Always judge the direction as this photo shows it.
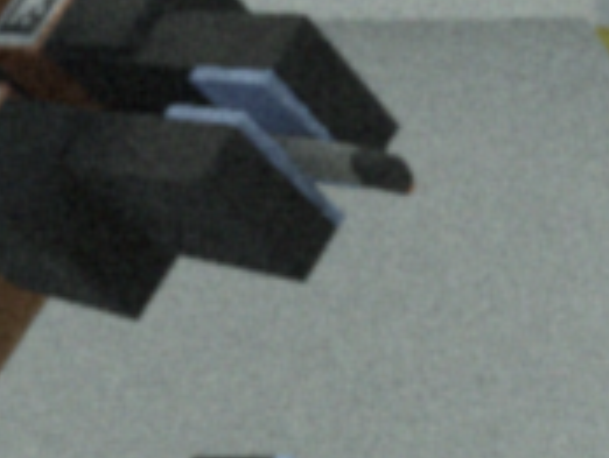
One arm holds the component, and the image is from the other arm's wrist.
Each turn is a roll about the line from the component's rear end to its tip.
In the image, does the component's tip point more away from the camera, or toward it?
toward
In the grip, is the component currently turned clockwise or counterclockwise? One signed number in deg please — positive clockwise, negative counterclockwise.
-8
